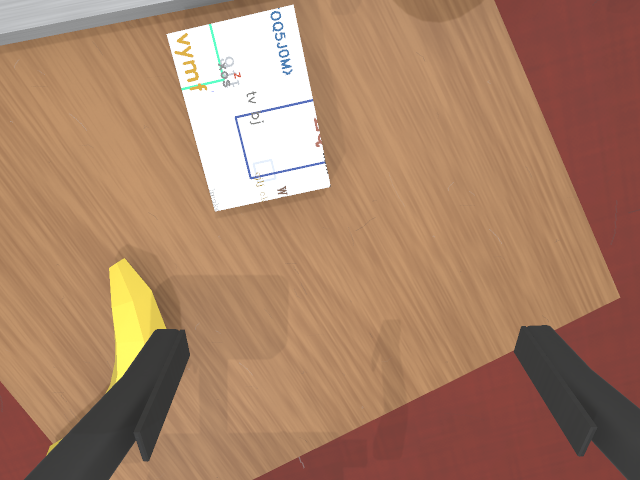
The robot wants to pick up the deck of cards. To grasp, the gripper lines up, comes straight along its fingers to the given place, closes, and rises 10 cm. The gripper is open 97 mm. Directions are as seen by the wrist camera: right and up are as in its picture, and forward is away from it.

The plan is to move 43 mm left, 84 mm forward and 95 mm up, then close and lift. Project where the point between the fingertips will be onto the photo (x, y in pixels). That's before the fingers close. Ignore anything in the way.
(254, 111)

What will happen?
It's held firmly, and lifts cleanly.

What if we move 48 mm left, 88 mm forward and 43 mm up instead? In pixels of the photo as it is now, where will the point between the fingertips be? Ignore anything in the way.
(246, 213)

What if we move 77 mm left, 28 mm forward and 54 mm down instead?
(134, 468)

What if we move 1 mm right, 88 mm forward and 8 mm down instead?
(339, 312)
